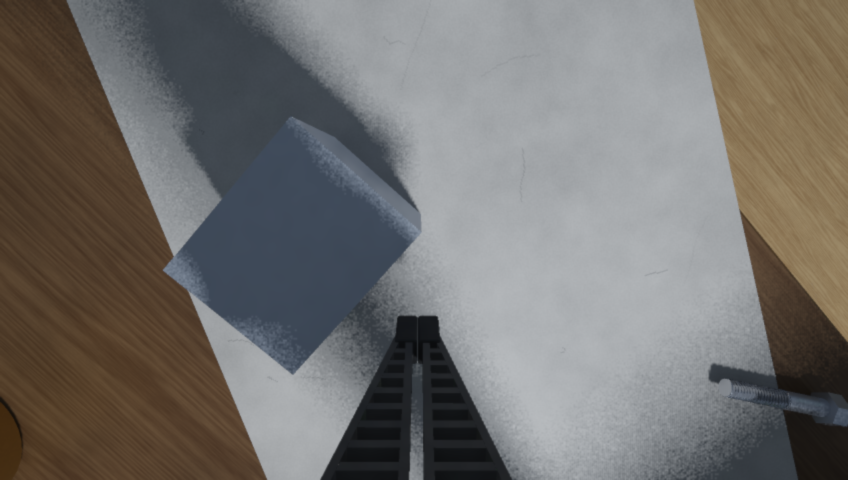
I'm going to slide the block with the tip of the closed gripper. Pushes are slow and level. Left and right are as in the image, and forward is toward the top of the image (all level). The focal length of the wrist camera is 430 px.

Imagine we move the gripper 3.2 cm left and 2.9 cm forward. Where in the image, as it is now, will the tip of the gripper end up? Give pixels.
(342, 261)

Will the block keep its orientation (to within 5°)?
Yes.

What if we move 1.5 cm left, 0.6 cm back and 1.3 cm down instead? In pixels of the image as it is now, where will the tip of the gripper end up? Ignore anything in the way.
(386, 329)

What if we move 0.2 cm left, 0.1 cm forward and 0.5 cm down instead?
(413, 321)
